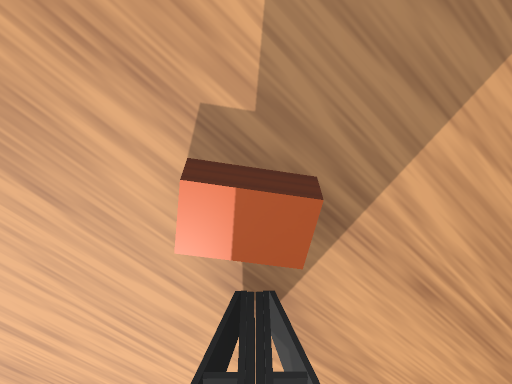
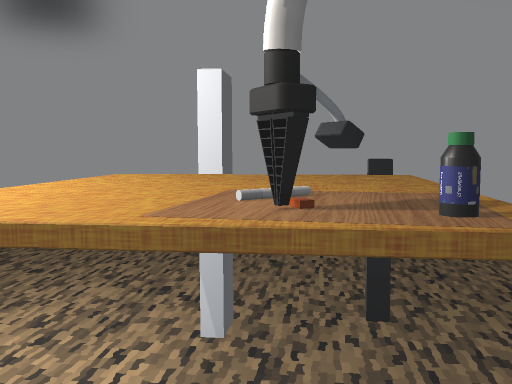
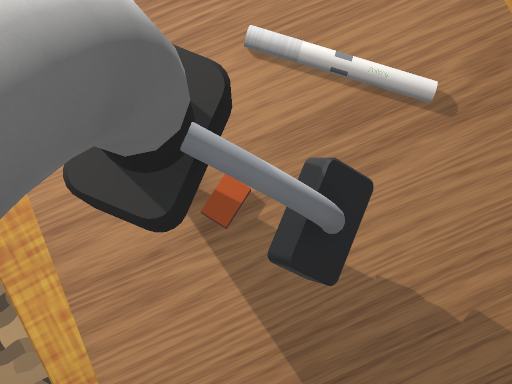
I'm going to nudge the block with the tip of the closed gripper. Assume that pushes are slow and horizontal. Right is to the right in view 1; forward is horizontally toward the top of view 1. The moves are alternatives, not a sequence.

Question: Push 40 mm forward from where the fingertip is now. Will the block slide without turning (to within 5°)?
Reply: No.

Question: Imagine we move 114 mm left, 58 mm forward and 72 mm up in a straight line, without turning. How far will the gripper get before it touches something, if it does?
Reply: All the way

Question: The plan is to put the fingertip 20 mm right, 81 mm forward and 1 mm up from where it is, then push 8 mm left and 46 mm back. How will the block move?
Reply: It slides, and turns clockwise by about 35° (seen from above).

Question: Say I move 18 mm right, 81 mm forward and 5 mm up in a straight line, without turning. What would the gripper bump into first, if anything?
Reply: The block

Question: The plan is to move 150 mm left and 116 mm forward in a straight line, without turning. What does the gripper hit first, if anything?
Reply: The block

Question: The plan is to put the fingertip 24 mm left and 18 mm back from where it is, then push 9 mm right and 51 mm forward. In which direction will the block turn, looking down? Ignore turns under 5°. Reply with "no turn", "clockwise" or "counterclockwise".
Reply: clockwise

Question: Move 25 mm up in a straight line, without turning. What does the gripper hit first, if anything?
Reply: Nothing

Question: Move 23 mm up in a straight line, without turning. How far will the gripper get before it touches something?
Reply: All the way

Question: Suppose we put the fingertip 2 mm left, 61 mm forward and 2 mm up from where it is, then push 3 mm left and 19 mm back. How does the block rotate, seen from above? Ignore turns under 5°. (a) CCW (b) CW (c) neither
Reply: a

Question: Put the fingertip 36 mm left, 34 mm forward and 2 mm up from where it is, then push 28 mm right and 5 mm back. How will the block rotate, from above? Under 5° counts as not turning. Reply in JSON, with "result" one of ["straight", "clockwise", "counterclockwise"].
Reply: {"result": "counterclockwise"}

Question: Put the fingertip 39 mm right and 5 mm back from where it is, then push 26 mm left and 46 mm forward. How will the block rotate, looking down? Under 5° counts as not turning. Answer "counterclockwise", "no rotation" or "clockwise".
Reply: counterclockwise

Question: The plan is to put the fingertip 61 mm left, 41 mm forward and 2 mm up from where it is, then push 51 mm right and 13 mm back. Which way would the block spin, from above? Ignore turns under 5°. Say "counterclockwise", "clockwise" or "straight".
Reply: counterclockwise
